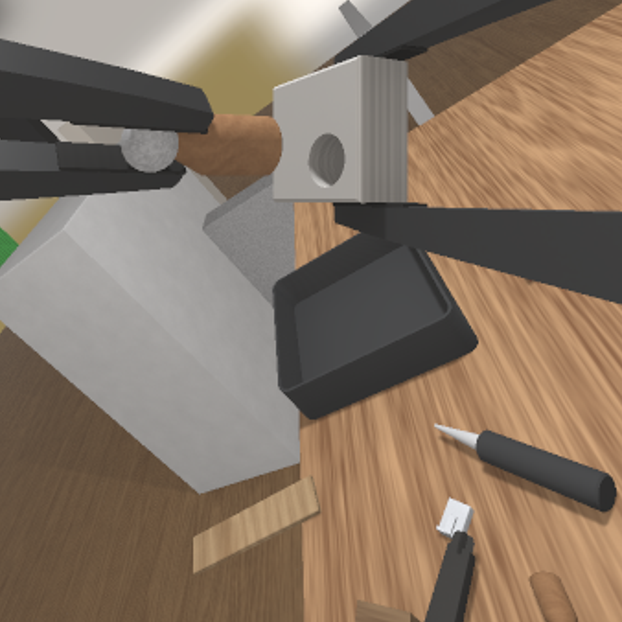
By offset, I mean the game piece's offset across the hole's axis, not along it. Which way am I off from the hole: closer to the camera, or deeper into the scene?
Closer to the camera.
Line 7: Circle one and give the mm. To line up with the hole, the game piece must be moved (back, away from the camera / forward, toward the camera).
Back, away from the camera, 6.2 mm
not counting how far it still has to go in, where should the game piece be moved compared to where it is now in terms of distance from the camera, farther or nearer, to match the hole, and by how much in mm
farther, 6.2 mm
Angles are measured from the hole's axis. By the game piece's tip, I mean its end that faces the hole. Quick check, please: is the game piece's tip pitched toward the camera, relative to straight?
Yes
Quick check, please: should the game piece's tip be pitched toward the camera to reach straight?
No
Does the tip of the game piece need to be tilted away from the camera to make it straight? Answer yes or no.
yes
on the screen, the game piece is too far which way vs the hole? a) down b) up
b
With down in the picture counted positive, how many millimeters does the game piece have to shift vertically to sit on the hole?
2.8 mm
